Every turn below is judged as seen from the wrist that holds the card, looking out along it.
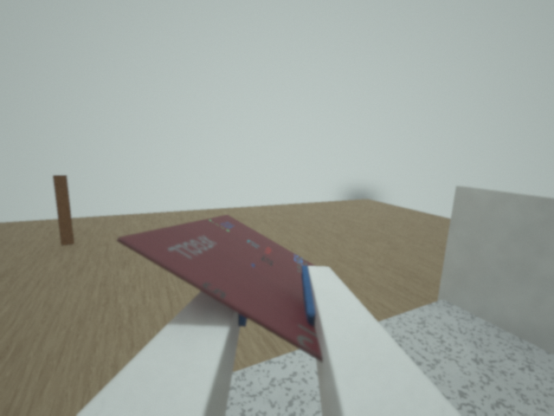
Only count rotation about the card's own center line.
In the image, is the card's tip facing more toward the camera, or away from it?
away
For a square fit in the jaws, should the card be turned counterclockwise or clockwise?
counterclockwise
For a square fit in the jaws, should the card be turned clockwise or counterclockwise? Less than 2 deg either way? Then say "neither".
counterclockwise
